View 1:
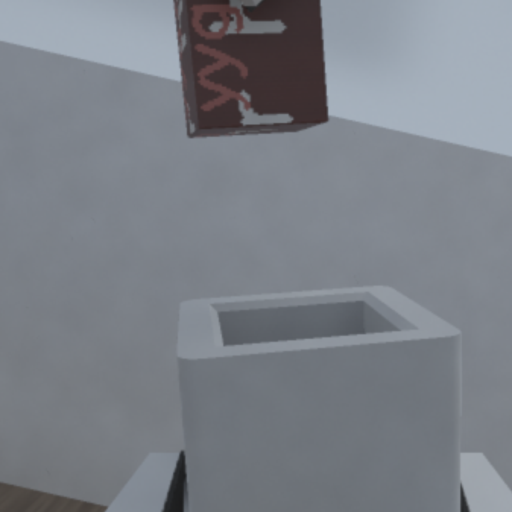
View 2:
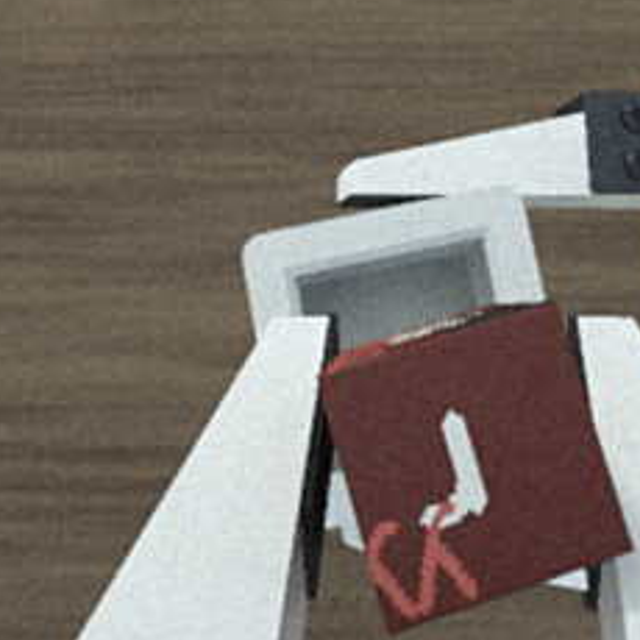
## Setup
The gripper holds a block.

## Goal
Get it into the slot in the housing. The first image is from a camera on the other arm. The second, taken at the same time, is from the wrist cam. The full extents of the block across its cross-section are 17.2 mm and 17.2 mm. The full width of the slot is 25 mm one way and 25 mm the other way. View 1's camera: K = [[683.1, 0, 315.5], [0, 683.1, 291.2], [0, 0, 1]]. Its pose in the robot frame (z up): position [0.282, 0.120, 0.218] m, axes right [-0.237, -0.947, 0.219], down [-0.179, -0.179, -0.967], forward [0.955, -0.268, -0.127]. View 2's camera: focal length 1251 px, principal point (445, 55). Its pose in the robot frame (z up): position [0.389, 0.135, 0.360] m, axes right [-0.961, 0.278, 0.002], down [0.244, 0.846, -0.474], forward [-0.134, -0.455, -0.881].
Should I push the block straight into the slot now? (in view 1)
No. Turn the block 5° clockwise, as seen from its rear end. Shift the block 5.9 mm to the right. Then push it straight in.

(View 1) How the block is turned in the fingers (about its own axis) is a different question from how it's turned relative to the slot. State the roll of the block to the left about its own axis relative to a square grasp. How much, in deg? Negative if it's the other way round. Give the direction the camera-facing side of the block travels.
-17
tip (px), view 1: (253, 130)
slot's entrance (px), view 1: (303, 315)
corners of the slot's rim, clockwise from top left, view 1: (216, 304), (363, 293), (408, 327), (224, 343)
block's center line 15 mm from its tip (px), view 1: (244, 19)
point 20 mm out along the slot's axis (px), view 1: (297, 181)
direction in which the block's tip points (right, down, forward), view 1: [0.07, 0.98, 0.17]
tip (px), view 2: (438, 407)
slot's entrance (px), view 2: (409, 352)
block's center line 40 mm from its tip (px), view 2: (464, 448)
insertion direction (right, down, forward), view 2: [-0.08, 0.23, 0.97]
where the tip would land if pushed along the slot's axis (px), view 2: (422, 398)
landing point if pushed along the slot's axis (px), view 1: (264, 319)

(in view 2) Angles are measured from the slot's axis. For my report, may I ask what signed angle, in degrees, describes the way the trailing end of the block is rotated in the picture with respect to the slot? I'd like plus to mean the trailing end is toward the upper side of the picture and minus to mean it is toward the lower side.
-2°

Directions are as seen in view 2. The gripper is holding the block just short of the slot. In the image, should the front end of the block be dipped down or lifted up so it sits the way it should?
down
